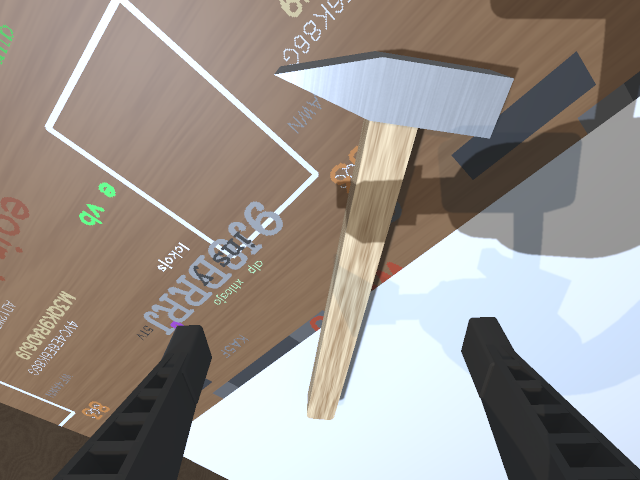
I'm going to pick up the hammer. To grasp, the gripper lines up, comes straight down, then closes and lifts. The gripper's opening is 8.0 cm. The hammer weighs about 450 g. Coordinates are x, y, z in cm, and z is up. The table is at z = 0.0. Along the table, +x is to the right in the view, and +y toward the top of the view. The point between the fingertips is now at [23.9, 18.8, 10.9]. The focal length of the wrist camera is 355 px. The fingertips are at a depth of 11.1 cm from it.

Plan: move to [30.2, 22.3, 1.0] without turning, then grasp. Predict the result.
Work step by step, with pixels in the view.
Open fingertips: [377, 136] and [541, 129]
Their height above the table: 1.0 cm
Way in: a finger hits the hammer at [377, 155].
Answer: A finger hits the hammer on the way in.

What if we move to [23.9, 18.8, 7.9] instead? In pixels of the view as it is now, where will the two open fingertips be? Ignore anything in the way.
[229, 279] and [437, 273]

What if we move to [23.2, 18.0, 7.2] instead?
[218, 283] and [412, 277]
